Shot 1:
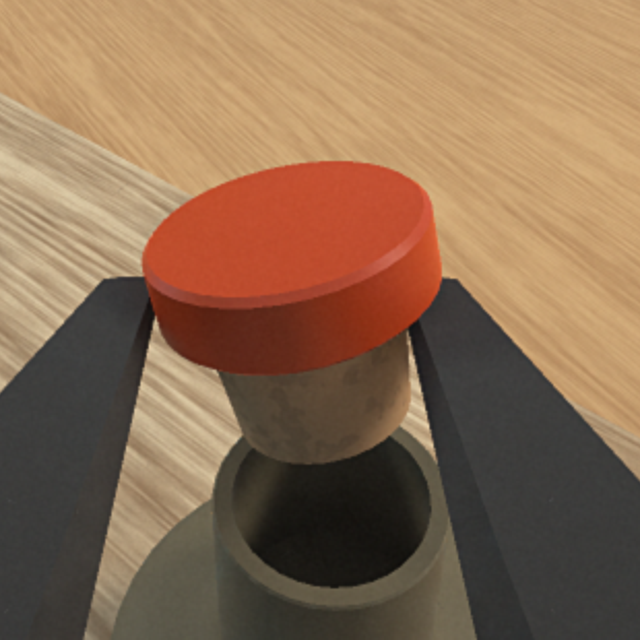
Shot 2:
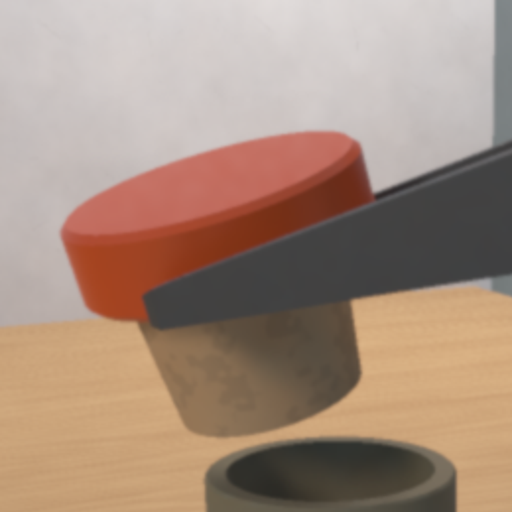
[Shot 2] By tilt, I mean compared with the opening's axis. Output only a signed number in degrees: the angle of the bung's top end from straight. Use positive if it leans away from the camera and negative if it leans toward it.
-8.8
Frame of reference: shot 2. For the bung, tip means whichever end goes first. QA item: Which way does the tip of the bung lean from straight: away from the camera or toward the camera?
The tip leans 8.8° away from the camera.
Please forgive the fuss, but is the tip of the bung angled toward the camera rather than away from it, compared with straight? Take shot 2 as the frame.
No
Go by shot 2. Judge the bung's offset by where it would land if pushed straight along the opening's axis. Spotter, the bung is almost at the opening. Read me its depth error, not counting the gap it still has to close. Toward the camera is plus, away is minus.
-0.9 mm
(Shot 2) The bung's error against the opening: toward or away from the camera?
Away
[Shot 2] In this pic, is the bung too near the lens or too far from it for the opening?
Too far
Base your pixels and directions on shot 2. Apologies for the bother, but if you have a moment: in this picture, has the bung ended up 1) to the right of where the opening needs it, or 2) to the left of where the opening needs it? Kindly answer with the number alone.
2
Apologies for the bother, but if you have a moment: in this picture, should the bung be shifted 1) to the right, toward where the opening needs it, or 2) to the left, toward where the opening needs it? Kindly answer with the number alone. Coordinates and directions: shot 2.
1
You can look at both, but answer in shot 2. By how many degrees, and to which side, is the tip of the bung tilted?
13.4° to the right
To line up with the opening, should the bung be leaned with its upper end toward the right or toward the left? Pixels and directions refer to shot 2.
Its upper end should be leaned toward the right.
